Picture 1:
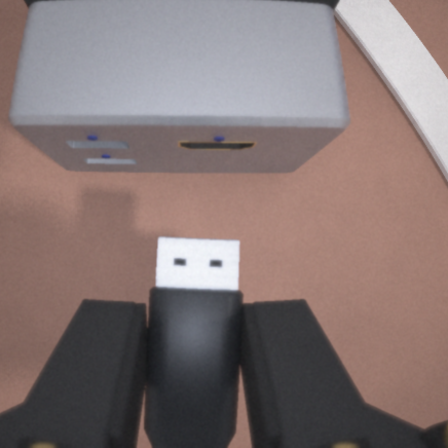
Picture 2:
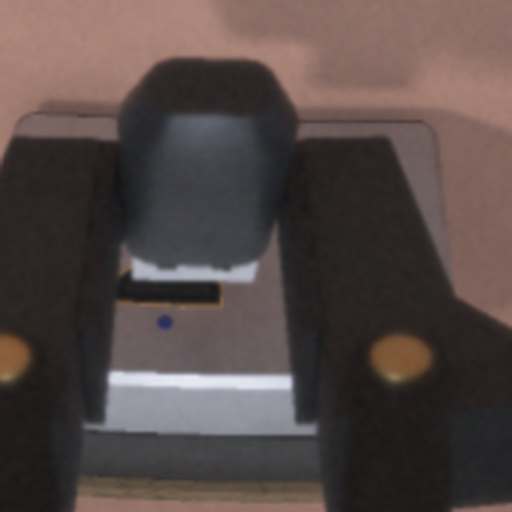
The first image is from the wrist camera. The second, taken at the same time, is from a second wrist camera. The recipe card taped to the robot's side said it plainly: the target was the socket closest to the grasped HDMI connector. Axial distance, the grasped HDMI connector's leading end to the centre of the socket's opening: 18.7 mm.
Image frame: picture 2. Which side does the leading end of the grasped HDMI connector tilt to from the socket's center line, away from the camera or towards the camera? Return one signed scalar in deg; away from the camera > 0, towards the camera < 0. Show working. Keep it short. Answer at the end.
Leading end at (193, 263)
30 mm back along its center line: (205, 149)
If it were straight, that would be at (191, 139)
The difference has a component of 10.2 px towards the camera
At about 8.98 px/mm, that's 10.2 / 8.98 = 1.1 mm
Its tail end leans asin(1.1 / 30) = 2° that way, so its leading end points away from the camera
So: 2

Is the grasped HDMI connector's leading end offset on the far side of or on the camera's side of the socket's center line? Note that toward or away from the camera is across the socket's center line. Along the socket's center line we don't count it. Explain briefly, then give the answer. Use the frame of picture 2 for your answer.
Picture 2: leading end at (193, 263), socket at (166, 286)
Picture 1: leading end at (198, 239), socket at (216, 145)
Let g be the gap along the axis, d the offset away from picture 2's camera, and s the offset to the right in picture 2
s ≈ 3.4 mm
In picture 2 it looks 2.6 mm out along the axis: 0.38 g + 0.92 d - 0.03 s = 2.6
In picture 1 it looks 16.7 mm out along the axis: 0.96 g + 0.27 d = 16.7
Solving: g = 18.7 mm, d = -4.8 mm
So: Camera's side

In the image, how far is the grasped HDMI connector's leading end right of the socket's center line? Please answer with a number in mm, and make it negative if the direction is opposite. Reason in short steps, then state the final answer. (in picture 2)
Leading end at (193, 263), socket at (166, 286)
Gap along the axis ≈ 18.7 mm
Pushed straight in, it lands at (193, 318)
Its miss has a component of 25.7 px right
Scale that way ≈ 7.51 px/mm
Offset = 25.7 / 7.51 = 3.4 mm
So: 3.4

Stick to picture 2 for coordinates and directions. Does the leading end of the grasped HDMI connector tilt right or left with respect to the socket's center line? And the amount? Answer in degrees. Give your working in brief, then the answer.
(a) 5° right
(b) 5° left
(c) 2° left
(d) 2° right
Leading end at (193, 263)
30 mm back along its center line: (205, 149)
If it were straight, that would be at (191, 139)
The difference has a component of 13.4 px right
At about 10.47 px/mm, that's 13.4 / 10.47 = 1.3 mm
Its tail end leans asin(1.3 / 30) = 2° that way, so its leading end points left
So: c
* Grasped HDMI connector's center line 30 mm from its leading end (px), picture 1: (191, 401)
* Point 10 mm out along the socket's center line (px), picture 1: (217, 195)
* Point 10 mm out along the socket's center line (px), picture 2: (164, 257)
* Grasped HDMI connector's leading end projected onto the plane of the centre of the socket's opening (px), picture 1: (198, 139)
